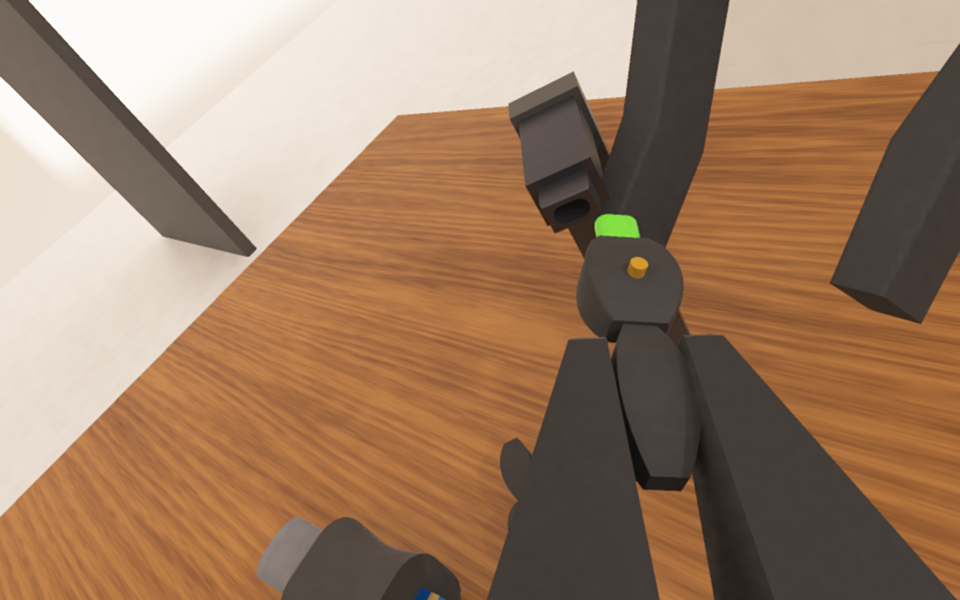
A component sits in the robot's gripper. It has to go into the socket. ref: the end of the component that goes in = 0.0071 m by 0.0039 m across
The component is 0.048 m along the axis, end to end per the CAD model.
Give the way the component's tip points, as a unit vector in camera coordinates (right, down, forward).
[0.00, -0.74, 0.67]

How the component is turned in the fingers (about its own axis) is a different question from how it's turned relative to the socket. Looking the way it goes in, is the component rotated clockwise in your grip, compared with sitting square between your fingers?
Yes

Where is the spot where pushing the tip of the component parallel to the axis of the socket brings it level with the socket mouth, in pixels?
(597, 158)

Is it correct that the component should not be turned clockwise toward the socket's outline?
Yes

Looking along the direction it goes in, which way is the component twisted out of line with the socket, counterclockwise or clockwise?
It's twisted 32° clockwise out of line.

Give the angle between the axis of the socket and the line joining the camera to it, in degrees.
34°

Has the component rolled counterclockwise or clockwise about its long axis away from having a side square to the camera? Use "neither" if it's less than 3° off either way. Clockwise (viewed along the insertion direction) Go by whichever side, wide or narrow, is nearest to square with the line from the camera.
clockwise

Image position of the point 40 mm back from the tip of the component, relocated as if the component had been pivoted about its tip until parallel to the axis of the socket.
(665, 405)

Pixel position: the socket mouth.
(571, 211)

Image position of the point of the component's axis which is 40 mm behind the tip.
(655, 429)

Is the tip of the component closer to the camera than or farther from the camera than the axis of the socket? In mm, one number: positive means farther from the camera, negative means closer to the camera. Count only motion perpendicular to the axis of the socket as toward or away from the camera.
-10.5

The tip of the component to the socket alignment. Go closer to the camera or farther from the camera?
farther

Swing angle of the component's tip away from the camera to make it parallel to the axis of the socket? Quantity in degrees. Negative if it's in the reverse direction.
7

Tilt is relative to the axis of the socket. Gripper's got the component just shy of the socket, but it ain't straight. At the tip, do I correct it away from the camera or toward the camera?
Away

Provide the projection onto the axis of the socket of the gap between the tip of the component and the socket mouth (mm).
22.2 mm

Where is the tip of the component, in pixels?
(615, 223)

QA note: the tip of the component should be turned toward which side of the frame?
Left
